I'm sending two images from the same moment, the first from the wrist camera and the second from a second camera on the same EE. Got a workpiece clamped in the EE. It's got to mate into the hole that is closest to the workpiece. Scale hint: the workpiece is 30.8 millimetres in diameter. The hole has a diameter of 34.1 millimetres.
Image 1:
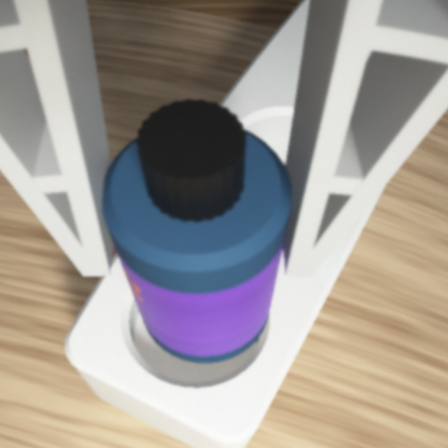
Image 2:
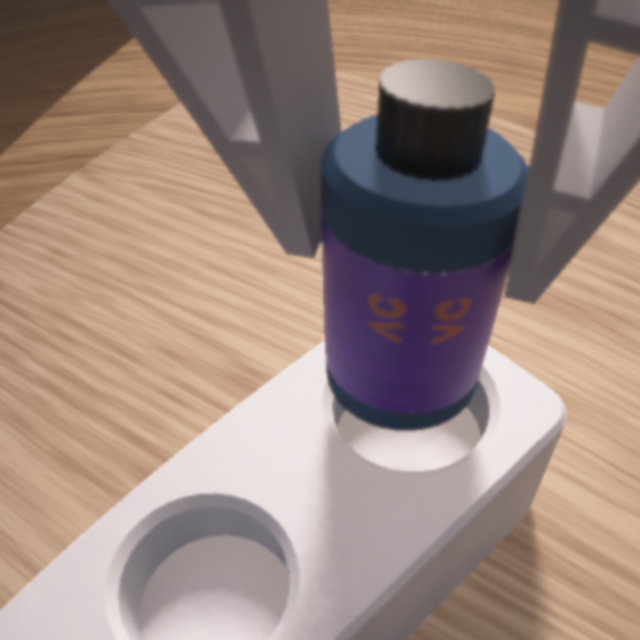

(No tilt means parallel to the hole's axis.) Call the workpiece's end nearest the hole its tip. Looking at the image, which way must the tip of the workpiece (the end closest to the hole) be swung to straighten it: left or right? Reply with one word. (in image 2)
right
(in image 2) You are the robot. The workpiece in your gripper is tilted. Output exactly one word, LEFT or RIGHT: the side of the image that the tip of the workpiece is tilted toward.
LEFT
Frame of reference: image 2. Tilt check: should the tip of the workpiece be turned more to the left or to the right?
right
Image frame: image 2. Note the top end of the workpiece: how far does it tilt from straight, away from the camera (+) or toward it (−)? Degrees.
-2°
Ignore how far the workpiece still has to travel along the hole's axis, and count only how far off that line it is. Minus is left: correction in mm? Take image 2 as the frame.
2.4 mm
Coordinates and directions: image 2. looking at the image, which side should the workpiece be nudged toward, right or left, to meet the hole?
right
